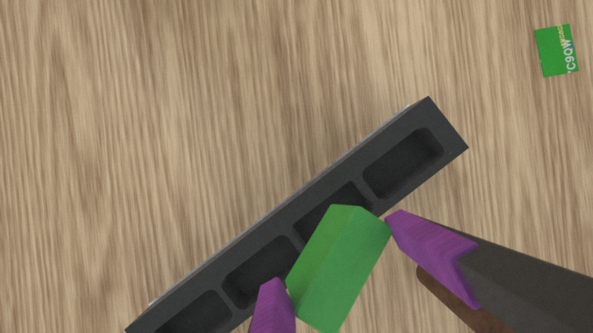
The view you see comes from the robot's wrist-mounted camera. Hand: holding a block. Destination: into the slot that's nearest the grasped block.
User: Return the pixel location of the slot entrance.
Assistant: (332, 217)

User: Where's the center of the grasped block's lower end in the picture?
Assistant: (322, 250)

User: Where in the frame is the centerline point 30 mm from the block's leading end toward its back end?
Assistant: (341, 266)

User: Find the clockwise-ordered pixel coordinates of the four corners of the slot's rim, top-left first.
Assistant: (288, 227), (354, 177), (377, 207), (311, 258)

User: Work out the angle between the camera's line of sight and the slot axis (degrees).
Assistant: 13°

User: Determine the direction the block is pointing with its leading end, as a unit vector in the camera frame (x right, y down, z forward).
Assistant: [-0.13, 0.12, 0.98]

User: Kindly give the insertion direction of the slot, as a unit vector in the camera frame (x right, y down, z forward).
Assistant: [0.00, 0.01, 1.00]

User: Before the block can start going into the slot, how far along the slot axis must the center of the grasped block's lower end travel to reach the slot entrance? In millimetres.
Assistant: Unclear from nearly end-on: roughly 21 to 38 mm. A look from the side would help.

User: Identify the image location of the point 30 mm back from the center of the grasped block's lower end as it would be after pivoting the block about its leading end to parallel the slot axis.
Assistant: (331, 275)

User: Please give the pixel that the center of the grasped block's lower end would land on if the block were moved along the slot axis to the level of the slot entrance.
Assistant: (317, 234)

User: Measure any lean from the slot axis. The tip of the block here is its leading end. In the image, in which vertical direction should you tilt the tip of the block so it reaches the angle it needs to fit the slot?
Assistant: Up

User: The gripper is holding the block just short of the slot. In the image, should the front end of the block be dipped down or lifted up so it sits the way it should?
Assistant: up

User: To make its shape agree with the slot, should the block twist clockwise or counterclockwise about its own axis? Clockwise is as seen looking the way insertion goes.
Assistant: Clockwise

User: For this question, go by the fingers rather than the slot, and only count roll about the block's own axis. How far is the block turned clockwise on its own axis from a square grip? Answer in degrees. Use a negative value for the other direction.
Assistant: -28

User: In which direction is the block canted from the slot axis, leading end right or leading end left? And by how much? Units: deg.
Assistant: Left, 7°

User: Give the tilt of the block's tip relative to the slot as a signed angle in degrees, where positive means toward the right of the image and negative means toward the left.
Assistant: -7°

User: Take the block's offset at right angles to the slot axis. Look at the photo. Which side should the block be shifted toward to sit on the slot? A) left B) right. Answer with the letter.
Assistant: B

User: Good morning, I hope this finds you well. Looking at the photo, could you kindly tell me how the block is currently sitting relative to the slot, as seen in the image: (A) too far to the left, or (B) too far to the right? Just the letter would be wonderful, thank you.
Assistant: A

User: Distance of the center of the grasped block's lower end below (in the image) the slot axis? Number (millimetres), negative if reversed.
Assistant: 10

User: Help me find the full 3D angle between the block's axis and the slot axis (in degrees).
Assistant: 10°
